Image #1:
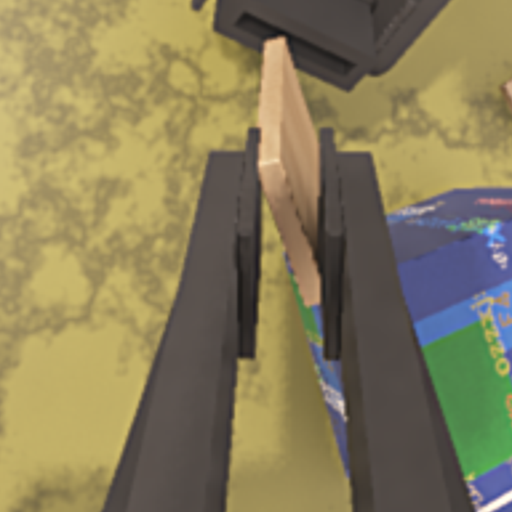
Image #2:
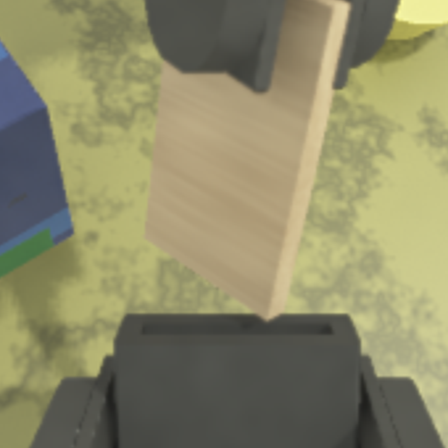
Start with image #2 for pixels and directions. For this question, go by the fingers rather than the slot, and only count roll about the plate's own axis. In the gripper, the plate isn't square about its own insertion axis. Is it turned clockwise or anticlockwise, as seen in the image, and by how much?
anticlockwise, 17°
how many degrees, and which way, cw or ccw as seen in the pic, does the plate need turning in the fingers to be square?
17° cw
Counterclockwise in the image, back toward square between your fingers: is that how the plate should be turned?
No
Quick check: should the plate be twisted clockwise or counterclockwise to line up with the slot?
counterclockwise
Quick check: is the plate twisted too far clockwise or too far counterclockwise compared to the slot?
clockwise
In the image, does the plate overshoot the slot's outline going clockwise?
Yes.
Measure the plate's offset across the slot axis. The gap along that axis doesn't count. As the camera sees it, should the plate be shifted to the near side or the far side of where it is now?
the near side
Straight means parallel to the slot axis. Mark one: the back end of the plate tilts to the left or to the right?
right
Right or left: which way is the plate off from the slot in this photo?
It's off to the left.
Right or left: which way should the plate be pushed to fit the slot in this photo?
It should be pushed to the right.
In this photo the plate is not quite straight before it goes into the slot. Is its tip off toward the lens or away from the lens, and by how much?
Away from the lens, 14°
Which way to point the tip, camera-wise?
Toward the camera.
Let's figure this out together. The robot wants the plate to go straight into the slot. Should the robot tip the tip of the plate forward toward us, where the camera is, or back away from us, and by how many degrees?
Forward toward us, 14 degrees.
